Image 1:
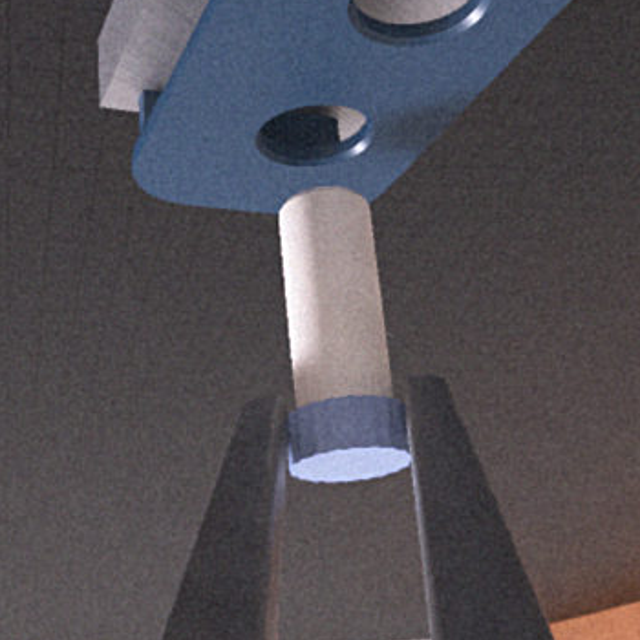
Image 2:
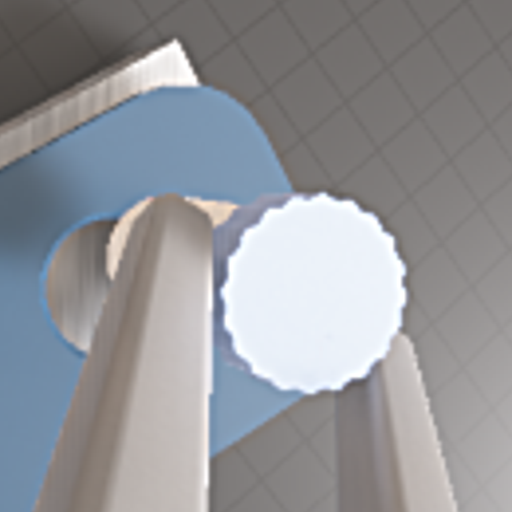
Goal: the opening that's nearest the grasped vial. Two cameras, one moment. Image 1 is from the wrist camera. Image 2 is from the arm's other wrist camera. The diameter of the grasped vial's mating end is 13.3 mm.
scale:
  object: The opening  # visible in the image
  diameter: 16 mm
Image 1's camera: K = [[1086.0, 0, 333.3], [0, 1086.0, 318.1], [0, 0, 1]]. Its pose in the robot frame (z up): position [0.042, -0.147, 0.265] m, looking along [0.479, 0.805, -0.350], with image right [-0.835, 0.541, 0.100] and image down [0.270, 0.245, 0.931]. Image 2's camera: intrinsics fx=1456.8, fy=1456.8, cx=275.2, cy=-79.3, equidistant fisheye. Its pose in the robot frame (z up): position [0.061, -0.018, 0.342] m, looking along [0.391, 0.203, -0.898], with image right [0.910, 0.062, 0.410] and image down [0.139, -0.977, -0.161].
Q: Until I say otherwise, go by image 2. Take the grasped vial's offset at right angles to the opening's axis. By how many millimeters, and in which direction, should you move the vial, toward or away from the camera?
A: 1.7 mm toward the camera
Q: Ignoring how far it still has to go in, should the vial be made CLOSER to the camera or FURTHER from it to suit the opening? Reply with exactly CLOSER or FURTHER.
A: CLOSER
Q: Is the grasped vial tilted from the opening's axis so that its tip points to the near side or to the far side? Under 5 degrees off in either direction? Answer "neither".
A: neither
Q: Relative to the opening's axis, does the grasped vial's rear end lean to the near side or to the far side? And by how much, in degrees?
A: 0.9 degrees to the near side
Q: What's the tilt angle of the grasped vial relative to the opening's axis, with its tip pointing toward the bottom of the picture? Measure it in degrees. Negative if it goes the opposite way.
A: -2.0
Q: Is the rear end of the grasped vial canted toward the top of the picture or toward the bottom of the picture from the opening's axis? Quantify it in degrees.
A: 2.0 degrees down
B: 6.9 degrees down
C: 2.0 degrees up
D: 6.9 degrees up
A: A
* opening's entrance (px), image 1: (315, 137)
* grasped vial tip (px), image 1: (323, 206)
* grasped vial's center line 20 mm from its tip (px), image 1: (337, 331)
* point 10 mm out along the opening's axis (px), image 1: (321, 198)
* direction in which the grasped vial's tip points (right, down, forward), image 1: [-0.10, -0.92, 0.39]
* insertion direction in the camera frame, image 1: [-0.10, -0.93, 0.35]
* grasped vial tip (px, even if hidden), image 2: (164, 256)
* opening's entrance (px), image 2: (115, 288)
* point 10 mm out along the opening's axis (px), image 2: (144, 295)
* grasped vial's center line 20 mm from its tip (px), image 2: (231, 274)
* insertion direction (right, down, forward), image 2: [-0.41, 0.16, 0.90]
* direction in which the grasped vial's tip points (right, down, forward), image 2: [-0.39, 0.13, 0.91]
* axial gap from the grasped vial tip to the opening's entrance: 9.0 mm
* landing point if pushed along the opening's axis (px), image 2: (137, 252)
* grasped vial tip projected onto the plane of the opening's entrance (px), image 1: (318, 153)
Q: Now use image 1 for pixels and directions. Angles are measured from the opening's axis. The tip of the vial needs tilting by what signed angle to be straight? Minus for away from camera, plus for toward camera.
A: +2.2°
